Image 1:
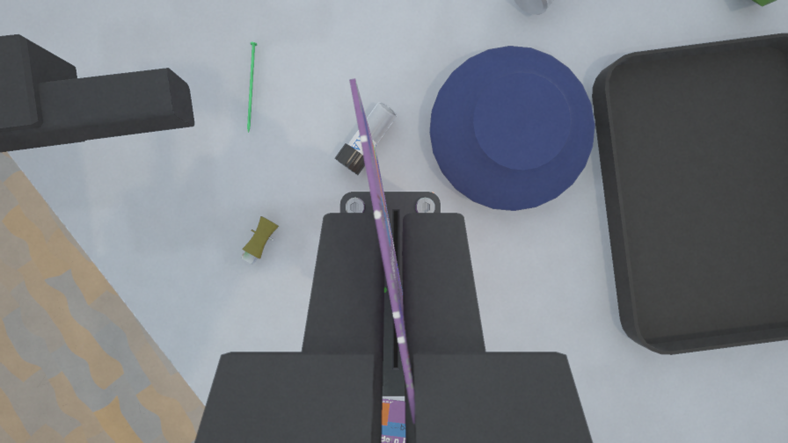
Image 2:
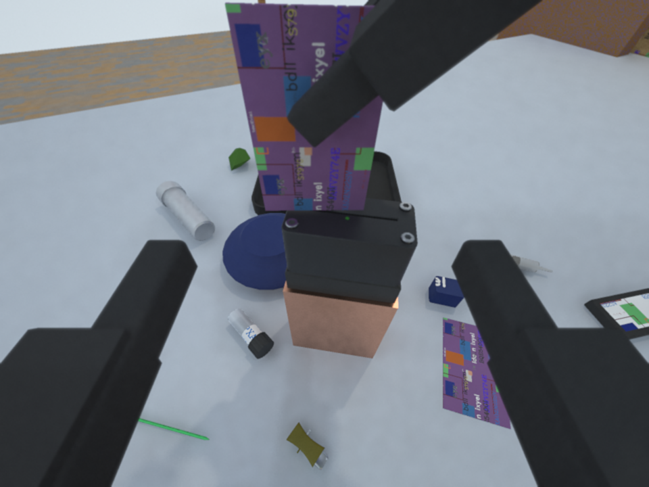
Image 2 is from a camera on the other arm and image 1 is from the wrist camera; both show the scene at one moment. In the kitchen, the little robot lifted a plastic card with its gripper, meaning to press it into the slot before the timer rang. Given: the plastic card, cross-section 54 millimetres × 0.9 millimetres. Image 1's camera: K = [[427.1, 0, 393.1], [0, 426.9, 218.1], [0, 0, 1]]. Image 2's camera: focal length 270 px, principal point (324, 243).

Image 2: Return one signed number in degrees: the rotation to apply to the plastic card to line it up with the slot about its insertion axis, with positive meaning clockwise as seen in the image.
11
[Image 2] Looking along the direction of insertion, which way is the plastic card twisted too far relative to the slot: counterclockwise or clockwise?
counterclockwise
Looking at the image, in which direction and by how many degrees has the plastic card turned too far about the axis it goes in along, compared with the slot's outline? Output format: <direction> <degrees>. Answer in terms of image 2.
counterclockwise 11
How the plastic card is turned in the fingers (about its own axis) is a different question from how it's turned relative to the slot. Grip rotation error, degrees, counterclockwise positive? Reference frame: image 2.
+11°
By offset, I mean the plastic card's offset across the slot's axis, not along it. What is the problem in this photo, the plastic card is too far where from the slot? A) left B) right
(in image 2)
A
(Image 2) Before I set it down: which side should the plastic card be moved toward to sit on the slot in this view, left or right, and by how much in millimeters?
Right, 18.4 millimeters
